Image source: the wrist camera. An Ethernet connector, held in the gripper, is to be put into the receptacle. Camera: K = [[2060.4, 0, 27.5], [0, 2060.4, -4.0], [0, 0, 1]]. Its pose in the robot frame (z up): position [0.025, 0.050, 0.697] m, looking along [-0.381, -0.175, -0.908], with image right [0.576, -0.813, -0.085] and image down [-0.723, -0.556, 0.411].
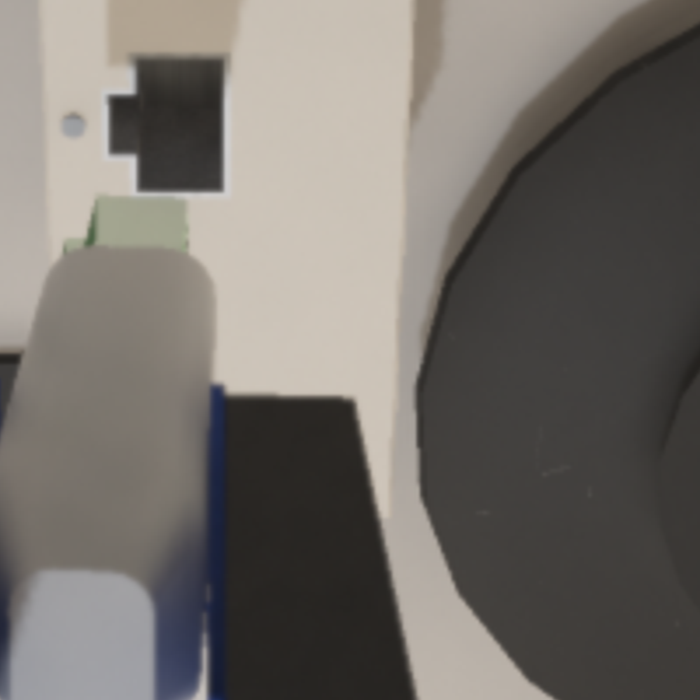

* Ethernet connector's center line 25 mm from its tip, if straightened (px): (128, 486)
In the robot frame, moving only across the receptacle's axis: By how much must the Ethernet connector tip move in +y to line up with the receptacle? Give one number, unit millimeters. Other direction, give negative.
-0.5
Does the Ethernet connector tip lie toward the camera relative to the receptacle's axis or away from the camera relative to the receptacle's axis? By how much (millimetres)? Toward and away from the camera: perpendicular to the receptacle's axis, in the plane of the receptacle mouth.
away, 2.5 mm
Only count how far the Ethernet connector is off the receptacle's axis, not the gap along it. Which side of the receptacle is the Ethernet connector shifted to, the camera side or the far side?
The far side, 2.5 mm.
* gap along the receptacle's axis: 18.1 mm
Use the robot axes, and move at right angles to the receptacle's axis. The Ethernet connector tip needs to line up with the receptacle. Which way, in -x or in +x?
+x
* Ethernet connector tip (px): (142, 270)
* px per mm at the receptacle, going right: 12.5
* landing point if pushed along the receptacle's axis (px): (149, 151)
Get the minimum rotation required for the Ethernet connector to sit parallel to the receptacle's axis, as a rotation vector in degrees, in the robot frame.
[8, -9, 0]
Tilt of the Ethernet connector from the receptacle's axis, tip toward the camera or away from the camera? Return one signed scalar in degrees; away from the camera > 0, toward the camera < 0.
11
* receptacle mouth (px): (179, 126)
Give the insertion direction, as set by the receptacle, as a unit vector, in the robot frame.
[0.00, 0.00, -1.00]
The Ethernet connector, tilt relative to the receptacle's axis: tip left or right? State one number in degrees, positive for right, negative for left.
2
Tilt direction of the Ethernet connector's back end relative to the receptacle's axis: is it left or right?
left
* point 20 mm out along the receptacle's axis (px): (174, 257)
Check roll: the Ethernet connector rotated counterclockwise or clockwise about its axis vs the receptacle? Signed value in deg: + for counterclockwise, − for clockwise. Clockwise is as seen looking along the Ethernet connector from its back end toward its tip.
0
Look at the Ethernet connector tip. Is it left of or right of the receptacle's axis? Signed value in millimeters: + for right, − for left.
-2.3
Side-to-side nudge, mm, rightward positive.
2.3 mm
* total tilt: 12 deg
